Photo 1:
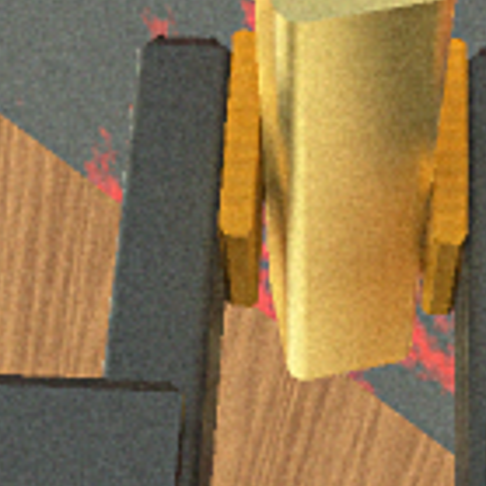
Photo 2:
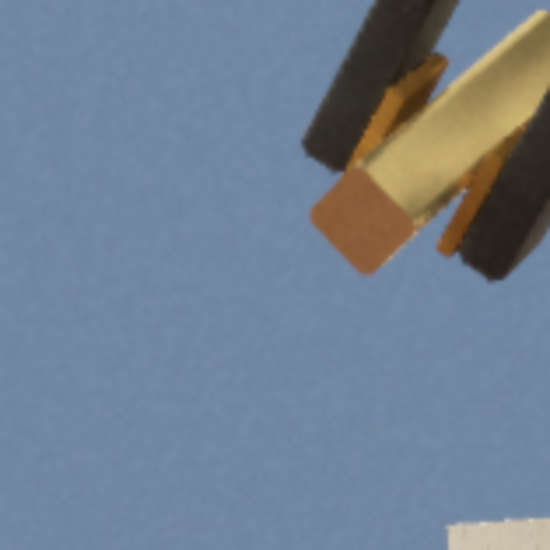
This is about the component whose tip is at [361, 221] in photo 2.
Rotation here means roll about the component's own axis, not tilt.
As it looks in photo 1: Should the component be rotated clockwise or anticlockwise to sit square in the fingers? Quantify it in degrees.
14 deg clockwise
